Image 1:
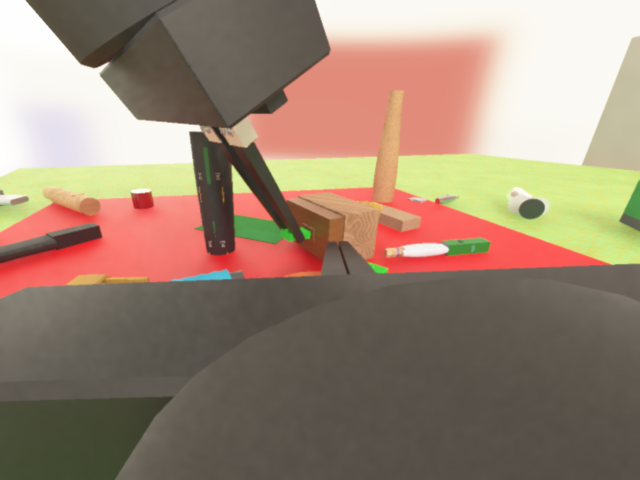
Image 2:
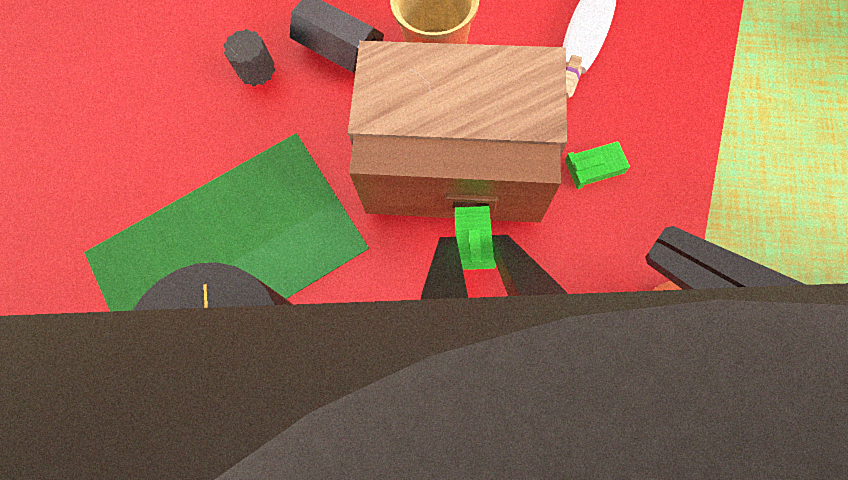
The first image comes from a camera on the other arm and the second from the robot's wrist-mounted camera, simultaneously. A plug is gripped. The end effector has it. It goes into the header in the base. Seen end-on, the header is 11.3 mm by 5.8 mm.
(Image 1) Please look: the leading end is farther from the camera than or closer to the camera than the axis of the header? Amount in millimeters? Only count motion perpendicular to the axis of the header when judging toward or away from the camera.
0.4 mm closer

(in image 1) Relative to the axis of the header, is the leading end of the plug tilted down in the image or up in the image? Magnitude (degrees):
3° down

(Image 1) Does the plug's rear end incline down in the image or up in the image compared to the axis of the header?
up

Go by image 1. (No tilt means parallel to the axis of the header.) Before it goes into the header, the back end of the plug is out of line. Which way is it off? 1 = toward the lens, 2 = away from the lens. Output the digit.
1

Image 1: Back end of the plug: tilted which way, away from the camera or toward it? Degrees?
Toward the camera, 8°
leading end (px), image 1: [306, 232]
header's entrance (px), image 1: [307, 232]
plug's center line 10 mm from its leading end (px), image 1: [295, 234]
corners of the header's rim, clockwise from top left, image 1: [303, 226], [311, 231], [311, 238], [303, 233]
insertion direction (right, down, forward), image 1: [0.84, -0.19, 0.51]
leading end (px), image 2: [471, 209]
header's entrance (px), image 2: [470, 205]
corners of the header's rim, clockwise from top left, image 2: [452, 201], [489, 203], [487, 210], [452, 208]
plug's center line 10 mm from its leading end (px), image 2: [473, 239]
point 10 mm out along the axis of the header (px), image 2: [469, 236]
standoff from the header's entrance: 1.4 mm
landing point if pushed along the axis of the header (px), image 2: [471, 205]
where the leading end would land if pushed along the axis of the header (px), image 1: [307, 232]

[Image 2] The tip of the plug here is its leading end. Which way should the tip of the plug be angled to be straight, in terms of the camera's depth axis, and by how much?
Toward the camera, 6°

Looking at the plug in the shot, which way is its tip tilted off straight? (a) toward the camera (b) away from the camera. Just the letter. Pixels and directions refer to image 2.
b
